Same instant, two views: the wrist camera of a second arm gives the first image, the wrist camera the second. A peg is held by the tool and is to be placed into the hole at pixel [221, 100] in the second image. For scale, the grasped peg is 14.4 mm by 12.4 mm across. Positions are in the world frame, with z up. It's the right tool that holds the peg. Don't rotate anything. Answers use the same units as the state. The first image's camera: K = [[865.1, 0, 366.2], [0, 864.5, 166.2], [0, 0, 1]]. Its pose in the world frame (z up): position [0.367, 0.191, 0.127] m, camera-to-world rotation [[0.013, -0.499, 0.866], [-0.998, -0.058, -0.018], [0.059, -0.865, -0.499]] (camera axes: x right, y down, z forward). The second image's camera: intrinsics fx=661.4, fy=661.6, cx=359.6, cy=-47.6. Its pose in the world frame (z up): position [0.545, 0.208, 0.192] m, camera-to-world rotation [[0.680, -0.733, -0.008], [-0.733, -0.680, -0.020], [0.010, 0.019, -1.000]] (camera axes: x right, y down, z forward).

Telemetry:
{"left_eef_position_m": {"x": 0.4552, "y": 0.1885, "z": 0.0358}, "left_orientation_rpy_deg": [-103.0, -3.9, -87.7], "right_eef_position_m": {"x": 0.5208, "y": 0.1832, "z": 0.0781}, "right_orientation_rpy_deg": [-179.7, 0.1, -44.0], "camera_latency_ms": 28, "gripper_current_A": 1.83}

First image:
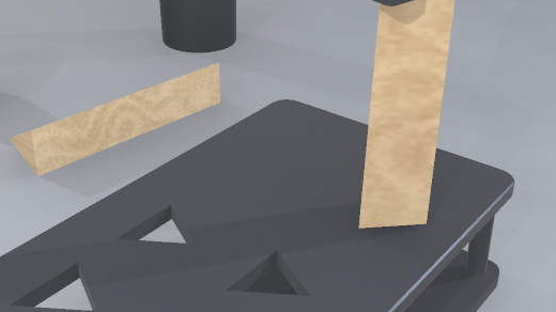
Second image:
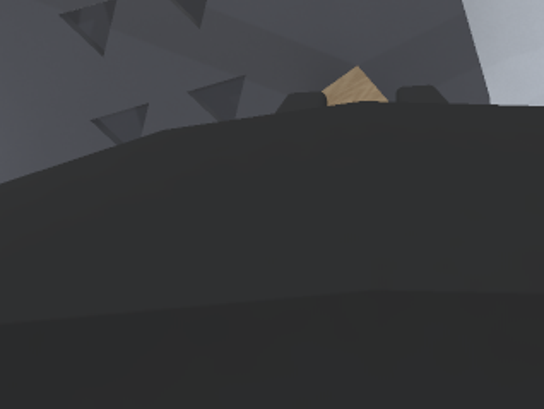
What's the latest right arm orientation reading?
[-179.7, 0.1, -44.0]

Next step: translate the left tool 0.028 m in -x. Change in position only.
{"x": -0.0280, "y": 0.0000, "z": 0.0000}

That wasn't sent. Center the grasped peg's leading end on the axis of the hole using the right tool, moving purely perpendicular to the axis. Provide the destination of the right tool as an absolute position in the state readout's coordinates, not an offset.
{"x": 0.4996, "y": 0.2045, "z": 0.0781}
